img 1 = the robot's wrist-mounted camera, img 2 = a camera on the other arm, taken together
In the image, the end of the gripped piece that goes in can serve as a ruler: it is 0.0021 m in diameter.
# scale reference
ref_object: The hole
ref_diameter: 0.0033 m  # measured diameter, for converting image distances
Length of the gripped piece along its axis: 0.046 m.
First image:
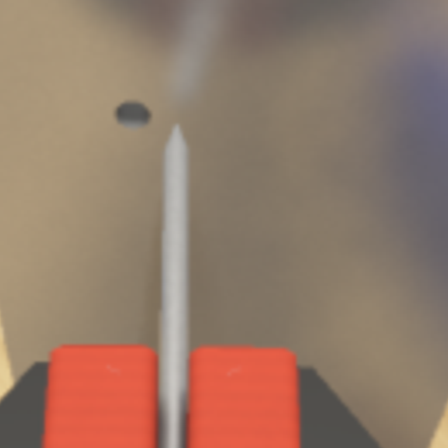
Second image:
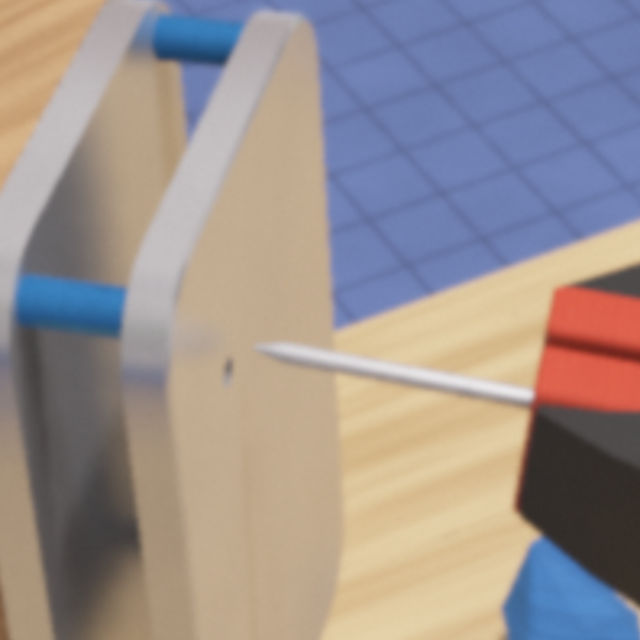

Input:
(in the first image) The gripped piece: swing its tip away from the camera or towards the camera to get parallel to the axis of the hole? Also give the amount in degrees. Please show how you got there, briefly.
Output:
If it were straight, the gripped piece would be seen about 39° from end-on
It's seen about 46° from end-on
Its back end leans 46 - 39 = 7° away from the camera, so its tip points towards the camera
Answer: 7° away

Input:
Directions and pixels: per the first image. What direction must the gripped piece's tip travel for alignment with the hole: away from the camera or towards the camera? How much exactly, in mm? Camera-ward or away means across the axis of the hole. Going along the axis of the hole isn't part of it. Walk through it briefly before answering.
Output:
The first image: tip at [176, 125], hole at [132, 115]
The second image: tip at [253, 346], hole at [228, 372]
Let g be the gap along the axis, d the offset away from the first image's camera, and s the offset to the right in the first image
s ≈ 4.1 mm
In the first image it looks 0.3 mm out along the axis: 0.62 g + 0.78 d - 0.03 s = 0.3
In the second image it looks 2.1 mm out along the axis: 0.97 g + 0.15 d + 0.2 s = 2.1
Solving: g = 1.4 mm, d = -0.6 mm
Answer: 0.6 mm away

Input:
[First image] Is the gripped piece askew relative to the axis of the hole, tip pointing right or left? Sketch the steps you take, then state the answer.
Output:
Tip at [176, 125]
30 mm back along its center line: [172, 419]
If it were straight, that would be at [146, 389]
The difference has a component of 31.7 px right
At about 13.7 px/mm, that's 31.7 / 13.7 = 2.3 mm
Its back end leans asin(2.3 / 30) = 4° that way, so its tip points left
Answer: Left
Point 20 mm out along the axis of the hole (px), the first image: [107, 270]
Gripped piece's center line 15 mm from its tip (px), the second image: [398, 374]
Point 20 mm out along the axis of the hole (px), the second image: [423, 398]
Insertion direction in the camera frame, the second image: [-0.97, -0.13, 0.22]
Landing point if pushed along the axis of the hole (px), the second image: [239, 345]
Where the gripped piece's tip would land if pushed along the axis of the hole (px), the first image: [177, 116]
